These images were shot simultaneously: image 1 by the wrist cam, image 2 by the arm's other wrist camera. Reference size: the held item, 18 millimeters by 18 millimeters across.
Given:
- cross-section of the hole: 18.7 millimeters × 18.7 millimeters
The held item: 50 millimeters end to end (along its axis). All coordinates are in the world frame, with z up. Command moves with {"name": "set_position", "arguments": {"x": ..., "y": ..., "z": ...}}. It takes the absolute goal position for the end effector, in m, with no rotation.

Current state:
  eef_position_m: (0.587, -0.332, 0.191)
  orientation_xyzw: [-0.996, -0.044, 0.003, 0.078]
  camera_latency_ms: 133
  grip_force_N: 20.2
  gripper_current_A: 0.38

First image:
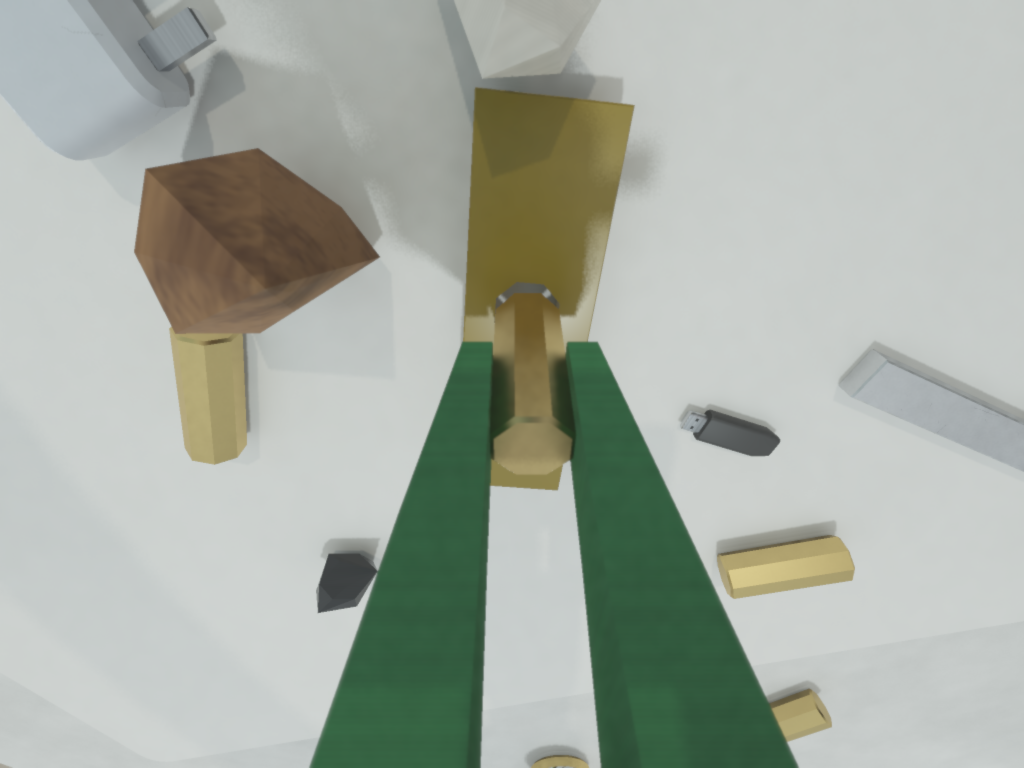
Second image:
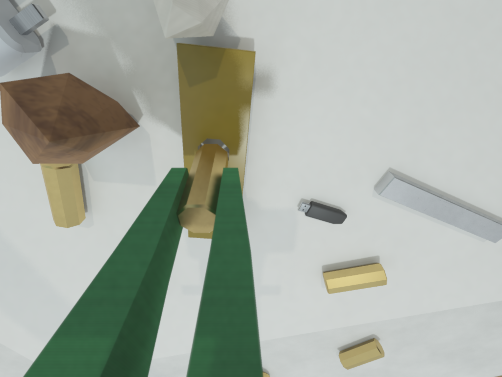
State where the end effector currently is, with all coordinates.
(0.587, -0.332, 0.191)
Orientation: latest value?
[-0.996, -0.044, 0.003, 0.078]
